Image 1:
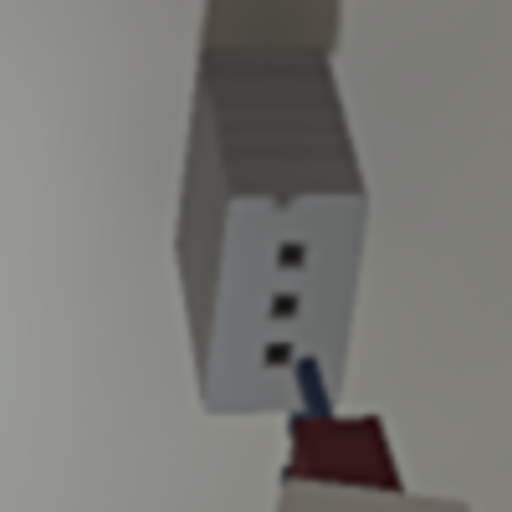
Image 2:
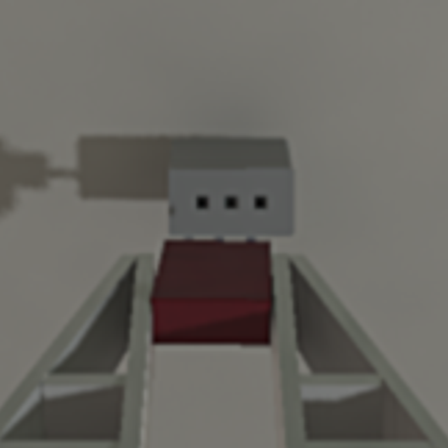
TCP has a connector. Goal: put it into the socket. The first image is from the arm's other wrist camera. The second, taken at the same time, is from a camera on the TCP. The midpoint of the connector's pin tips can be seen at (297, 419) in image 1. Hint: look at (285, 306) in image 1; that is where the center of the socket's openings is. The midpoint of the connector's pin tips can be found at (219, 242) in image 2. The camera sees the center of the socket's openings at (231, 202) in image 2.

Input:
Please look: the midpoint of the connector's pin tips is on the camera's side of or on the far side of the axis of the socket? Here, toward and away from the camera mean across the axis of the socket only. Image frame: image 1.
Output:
Camera's side
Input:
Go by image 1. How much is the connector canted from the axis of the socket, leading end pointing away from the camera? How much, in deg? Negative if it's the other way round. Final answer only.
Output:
+1
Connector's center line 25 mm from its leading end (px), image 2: (212, 309)
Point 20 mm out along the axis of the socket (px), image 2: (233, 253)
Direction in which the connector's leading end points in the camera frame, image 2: [0.03, -0.04, 1.00]
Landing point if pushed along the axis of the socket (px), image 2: (219, 212)
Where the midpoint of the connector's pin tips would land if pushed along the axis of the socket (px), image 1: (268, 285)
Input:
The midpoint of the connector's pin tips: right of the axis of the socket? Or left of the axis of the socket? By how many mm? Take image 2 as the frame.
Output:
Left, 1.5 mm
